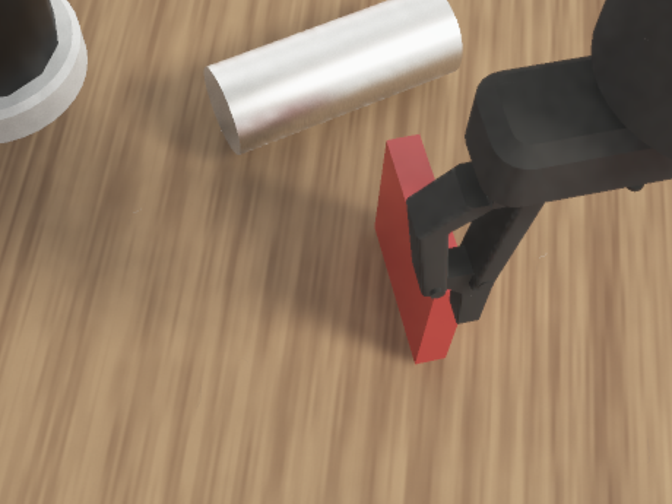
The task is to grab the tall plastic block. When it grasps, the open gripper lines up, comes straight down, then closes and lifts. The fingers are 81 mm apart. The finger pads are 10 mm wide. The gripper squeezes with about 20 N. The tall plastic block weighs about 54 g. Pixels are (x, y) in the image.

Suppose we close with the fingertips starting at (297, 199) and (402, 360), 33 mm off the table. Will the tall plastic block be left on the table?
Yes
